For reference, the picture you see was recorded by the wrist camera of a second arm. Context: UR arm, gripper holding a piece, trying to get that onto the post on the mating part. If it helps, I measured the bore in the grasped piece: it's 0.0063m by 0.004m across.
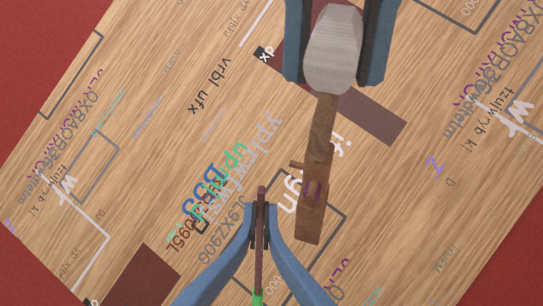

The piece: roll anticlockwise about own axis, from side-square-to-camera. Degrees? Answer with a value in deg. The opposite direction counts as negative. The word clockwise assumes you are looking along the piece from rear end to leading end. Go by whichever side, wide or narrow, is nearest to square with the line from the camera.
-4
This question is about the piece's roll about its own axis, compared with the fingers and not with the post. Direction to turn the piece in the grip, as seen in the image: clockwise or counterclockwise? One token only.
counterclockwise
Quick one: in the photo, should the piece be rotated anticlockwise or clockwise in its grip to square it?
It should be rotated anticlockwise in its grip.
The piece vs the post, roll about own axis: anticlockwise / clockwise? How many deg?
12° clockwise
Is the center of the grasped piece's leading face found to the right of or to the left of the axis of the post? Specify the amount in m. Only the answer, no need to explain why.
0.021 m right
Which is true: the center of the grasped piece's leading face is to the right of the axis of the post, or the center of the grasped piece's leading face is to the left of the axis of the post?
right
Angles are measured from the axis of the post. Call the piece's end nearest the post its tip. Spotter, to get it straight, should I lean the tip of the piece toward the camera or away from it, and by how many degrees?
Toward the camera, 22°
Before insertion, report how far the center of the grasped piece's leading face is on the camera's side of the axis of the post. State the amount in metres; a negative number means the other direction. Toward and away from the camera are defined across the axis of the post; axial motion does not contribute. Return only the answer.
0.026
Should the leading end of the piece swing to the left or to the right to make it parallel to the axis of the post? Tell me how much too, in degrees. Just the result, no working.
1° left
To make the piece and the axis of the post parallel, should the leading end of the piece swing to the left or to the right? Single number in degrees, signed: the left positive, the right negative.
1
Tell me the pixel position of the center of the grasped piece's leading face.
[309, 228]
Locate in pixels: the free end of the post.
[261, 188]
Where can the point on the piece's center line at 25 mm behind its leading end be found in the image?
[313, 193]
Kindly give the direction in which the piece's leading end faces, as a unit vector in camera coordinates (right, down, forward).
[0.04, 0.73, 0.69]
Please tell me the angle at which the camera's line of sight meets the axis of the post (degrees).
54
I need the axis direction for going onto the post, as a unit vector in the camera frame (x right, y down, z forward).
[-0.02, 0.93, 0.37]
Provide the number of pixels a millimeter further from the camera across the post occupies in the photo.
1.3
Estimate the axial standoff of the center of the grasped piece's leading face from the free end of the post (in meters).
0.003
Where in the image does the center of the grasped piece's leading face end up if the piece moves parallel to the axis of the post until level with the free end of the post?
[308, 234]
